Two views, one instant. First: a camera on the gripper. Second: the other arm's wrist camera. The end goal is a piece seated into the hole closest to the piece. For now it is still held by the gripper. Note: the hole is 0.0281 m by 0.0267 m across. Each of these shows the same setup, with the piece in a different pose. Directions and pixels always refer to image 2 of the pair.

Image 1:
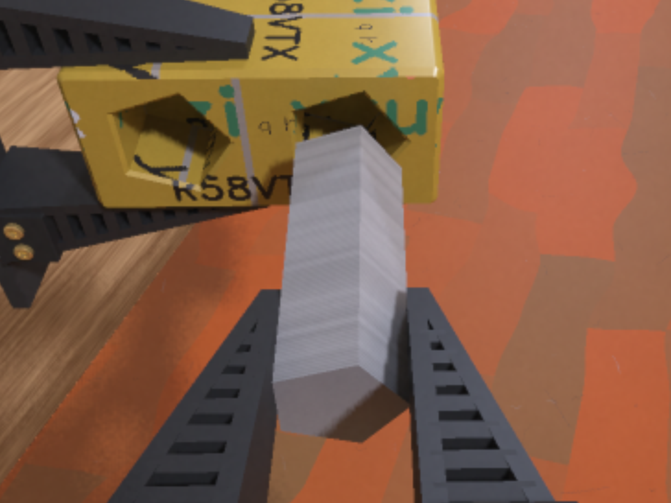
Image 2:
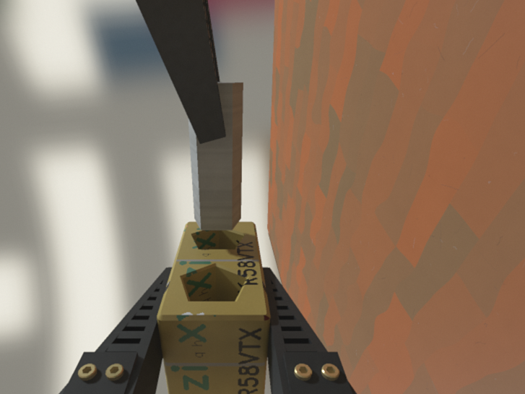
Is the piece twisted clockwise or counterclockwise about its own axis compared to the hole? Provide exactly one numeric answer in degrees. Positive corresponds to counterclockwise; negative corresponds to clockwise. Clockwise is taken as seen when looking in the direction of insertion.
0
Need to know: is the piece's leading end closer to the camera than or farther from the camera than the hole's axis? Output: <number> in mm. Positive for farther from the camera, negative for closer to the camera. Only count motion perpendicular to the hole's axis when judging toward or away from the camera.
0
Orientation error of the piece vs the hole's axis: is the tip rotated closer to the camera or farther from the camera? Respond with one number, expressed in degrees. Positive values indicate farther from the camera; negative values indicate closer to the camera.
0
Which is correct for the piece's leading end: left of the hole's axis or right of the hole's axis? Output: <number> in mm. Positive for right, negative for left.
0
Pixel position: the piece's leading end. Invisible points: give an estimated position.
(217, 221)
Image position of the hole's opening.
(217, 237)
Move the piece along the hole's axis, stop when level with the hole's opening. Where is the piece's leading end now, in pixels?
(217, 237)

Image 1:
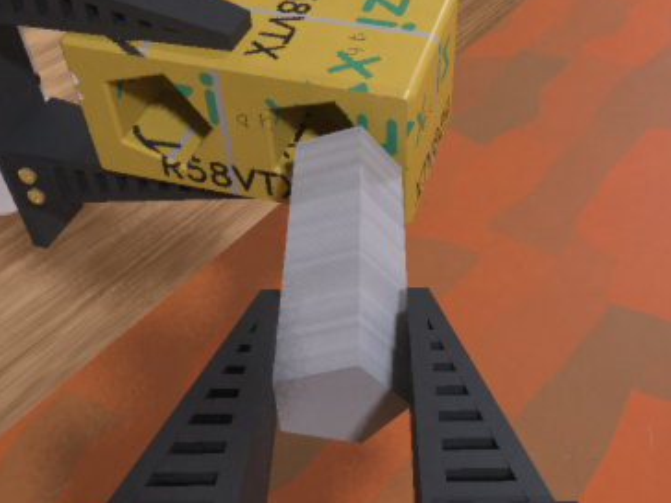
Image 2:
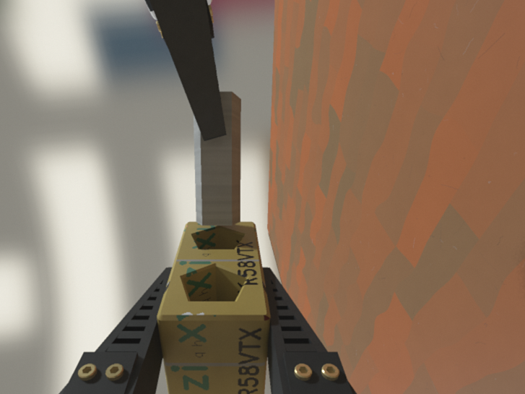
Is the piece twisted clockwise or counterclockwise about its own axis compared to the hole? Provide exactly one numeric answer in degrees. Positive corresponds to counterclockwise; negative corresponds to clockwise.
0
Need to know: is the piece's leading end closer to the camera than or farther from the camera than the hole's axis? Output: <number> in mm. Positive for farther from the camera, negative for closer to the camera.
8
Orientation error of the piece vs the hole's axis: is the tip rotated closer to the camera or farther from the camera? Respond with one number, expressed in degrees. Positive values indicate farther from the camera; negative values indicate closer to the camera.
-16
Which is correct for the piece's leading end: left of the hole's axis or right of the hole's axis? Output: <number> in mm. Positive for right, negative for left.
0
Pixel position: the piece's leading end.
(217, 222)
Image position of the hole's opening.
(217, 237)
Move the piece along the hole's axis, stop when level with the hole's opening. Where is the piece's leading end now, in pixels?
(218, 231)

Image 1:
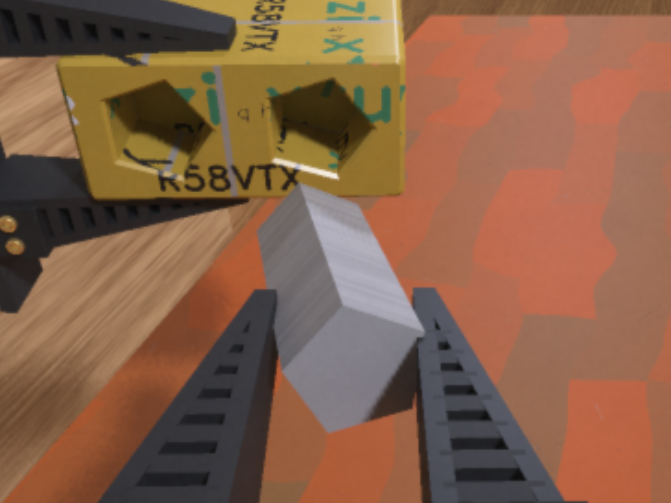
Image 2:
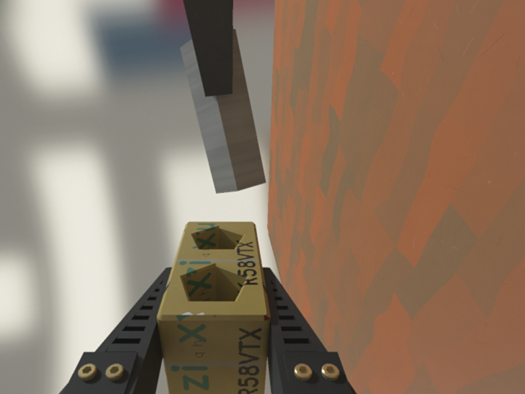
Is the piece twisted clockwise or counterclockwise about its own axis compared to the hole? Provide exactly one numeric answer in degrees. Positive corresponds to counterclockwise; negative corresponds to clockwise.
27
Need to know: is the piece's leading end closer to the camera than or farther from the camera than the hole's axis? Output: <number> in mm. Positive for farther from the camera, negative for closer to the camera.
-1
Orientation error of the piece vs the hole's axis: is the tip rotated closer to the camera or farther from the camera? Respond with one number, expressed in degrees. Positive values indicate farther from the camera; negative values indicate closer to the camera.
-12
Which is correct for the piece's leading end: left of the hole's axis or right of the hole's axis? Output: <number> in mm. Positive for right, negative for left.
13
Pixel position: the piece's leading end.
(241, 187)
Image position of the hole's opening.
(217, 237)
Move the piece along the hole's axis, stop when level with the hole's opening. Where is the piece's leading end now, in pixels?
(241, 238)
